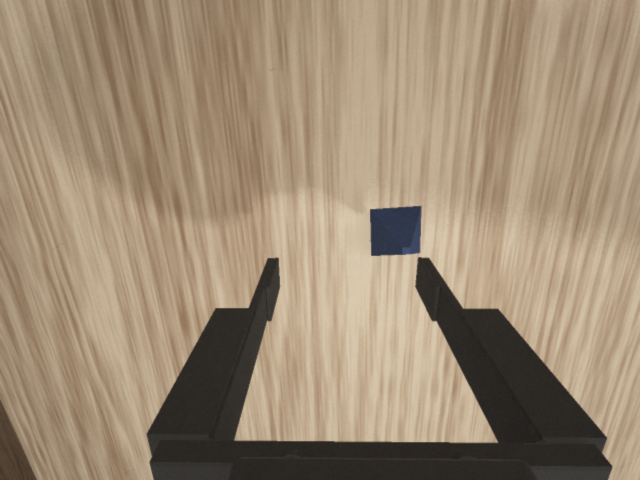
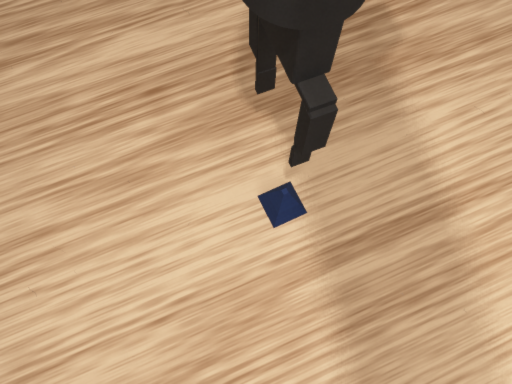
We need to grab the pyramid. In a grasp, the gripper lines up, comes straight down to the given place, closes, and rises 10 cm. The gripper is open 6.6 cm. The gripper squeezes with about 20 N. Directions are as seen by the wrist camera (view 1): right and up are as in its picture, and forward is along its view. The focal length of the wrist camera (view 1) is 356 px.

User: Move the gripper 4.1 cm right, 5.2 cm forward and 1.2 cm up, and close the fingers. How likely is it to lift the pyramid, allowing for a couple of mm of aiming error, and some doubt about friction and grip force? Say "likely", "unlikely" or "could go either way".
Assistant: could go either way

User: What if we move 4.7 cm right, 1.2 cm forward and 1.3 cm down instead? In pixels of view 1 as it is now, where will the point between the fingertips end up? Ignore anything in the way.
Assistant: (436, 295)

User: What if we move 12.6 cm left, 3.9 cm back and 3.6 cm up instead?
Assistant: (18, 186)
